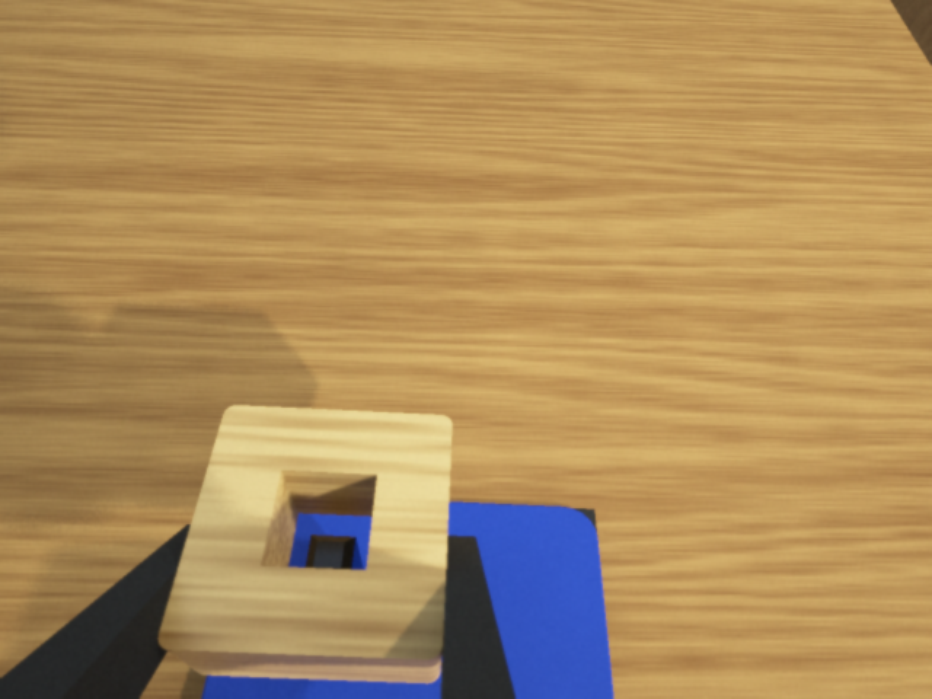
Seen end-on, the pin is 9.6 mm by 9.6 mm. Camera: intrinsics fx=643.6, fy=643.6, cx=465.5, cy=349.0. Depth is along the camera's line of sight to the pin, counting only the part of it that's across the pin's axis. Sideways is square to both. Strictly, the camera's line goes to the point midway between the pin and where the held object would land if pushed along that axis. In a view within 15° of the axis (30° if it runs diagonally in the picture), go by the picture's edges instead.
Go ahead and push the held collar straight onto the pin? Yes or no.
Yes. It's lined up and straight, so guide it straight on.
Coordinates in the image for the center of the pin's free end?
(328, 554)
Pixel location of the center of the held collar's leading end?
(334, 557)
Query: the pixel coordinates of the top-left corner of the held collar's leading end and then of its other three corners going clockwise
(248, 453), (449, 462), (439, 684), (192, 674)
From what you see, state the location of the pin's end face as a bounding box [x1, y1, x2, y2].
[312, 540, 344, 568]
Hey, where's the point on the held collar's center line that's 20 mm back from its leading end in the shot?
(322, 519)
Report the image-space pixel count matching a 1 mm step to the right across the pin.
5.1
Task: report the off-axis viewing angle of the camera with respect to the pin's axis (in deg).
21°
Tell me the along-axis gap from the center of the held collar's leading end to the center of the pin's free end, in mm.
0 mm
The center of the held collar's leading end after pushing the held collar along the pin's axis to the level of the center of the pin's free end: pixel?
(334, 557)
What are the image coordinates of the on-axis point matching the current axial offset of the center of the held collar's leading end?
(328, 554)
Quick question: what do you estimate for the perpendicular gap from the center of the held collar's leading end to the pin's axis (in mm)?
1 mm
